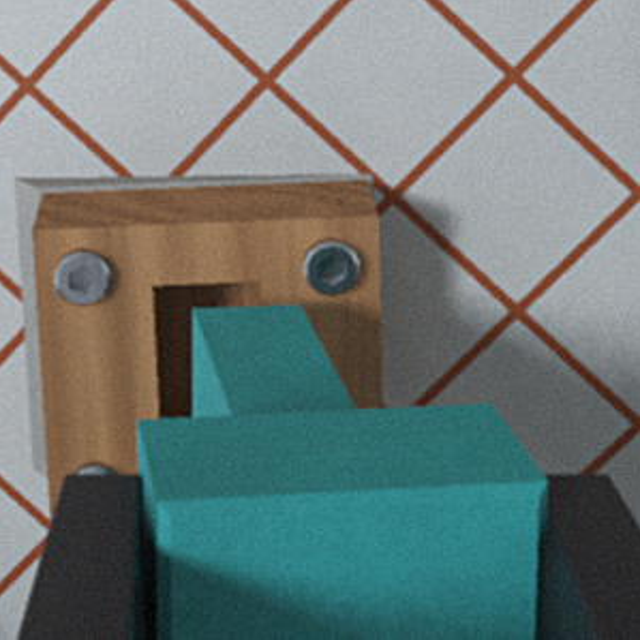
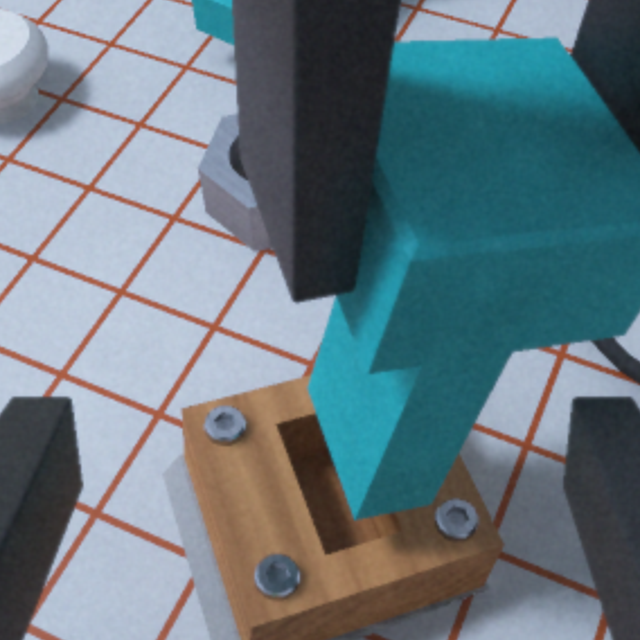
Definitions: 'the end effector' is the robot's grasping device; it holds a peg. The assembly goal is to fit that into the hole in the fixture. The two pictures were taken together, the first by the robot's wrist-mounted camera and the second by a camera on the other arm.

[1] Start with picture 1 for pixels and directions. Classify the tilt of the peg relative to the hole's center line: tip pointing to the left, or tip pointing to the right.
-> Left
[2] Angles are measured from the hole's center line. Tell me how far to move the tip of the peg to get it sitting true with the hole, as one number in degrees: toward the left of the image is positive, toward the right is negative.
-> -7°
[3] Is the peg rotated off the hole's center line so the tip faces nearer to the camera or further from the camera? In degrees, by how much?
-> 0°
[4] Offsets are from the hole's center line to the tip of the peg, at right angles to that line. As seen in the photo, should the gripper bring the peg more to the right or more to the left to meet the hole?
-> It should bring it more to the left.
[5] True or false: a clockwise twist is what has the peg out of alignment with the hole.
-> True
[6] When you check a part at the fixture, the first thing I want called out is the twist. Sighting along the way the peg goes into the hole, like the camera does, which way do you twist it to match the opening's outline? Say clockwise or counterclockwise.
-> counterclockwise
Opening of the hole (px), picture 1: (210, 379)
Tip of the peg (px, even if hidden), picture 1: (245, 402)
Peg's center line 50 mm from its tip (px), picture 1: (327, 611)
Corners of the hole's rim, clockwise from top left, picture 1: (152, 285), (259, 281), (266, 470), (161, 475)
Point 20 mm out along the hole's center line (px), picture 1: (210, 448)
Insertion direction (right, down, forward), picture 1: [0.00, -0.21, 0.98]
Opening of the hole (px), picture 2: (337, 475)
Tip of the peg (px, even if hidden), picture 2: (366, 447)
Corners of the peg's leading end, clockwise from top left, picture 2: (311, 394), (375, 384), (423, 503), (356, 517)
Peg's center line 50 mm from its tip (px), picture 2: (464, 208)
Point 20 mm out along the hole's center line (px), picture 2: (350, 405)
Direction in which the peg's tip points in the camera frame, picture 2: [-0.21, 0.66, 0.73]
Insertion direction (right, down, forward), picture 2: [-0.09, 0.63, 0.77]
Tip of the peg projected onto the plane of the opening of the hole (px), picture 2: (361, 470)
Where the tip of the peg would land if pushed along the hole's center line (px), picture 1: (244, 379)
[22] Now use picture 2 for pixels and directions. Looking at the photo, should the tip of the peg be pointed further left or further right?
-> It should be pointed further right.
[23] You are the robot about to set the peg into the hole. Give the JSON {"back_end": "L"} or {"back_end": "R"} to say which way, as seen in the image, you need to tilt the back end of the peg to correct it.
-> {"back_end": "L"}
